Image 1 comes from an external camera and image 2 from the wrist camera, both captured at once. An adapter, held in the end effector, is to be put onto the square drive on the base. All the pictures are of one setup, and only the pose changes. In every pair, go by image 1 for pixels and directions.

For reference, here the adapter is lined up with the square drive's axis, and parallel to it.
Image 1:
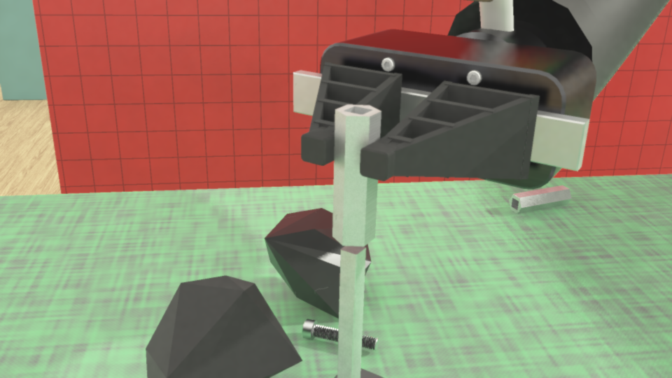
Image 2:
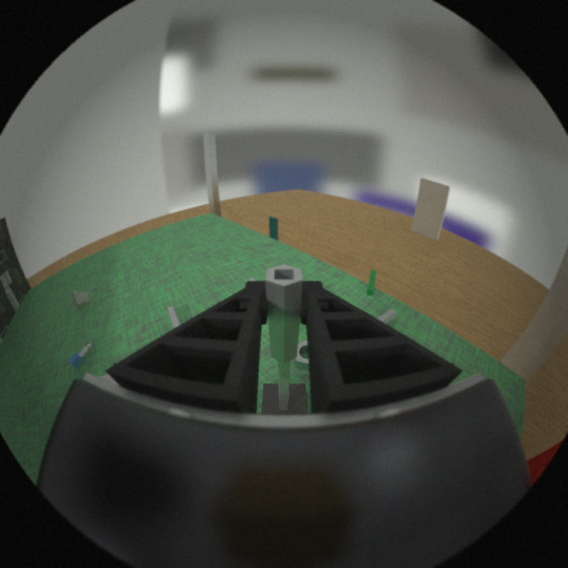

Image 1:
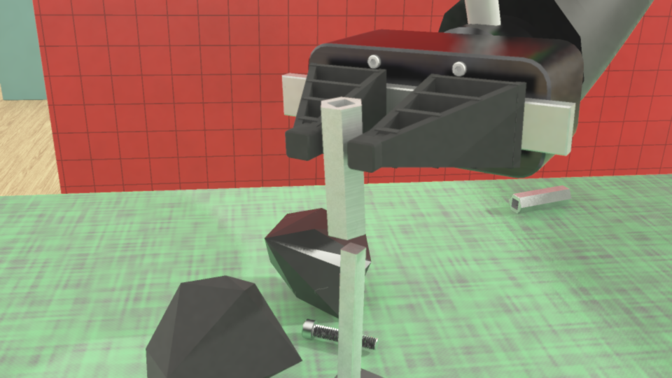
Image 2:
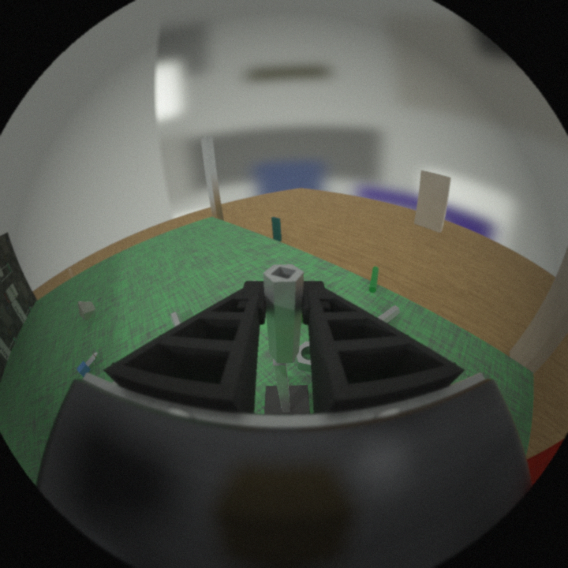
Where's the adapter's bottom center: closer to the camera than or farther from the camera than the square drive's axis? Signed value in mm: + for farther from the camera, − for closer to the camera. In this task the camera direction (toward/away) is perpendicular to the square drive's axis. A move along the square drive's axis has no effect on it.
1.4
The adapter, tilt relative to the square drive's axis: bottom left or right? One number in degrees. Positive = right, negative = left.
4
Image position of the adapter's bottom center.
(346, 230)
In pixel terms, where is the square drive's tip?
(353, 248)
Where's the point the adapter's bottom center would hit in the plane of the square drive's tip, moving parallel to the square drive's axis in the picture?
(346, 246)
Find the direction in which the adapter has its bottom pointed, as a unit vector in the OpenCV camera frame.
[0.05, 0.92, 0.39]

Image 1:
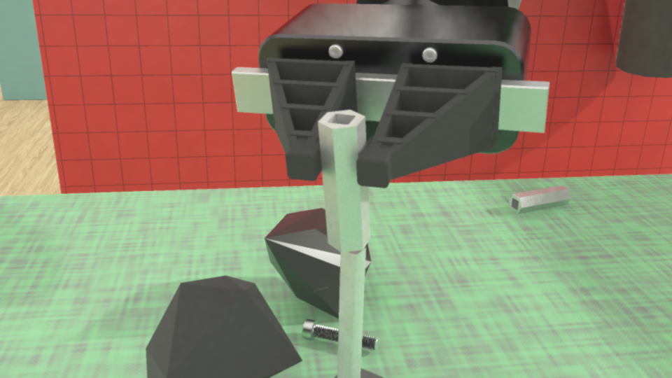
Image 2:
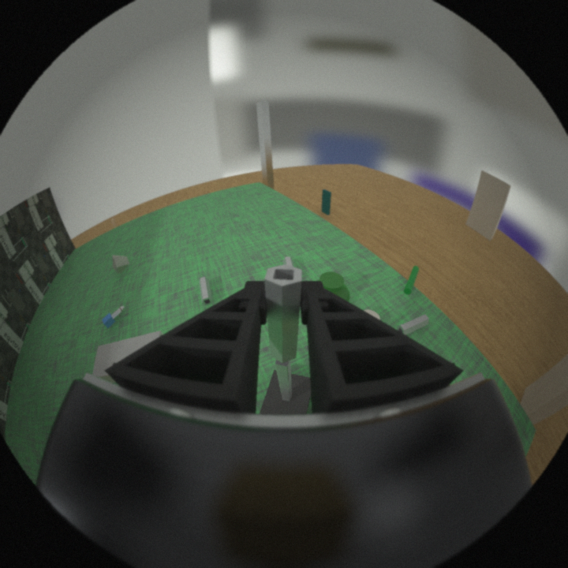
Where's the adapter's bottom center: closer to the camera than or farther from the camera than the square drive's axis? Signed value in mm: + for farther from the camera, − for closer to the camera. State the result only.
-2.3
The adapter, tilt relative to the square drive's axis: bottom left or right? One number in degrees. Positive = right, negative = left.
5
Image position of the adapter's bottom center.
(349, 241)
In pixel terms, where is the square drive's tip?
(353, 248)
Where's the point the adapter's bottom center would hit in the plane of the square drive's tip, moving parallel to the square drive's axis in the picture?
(349, 251)
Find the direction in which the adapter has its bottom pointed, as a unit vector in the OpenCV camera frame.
[0.06, 0.87, 0.49]
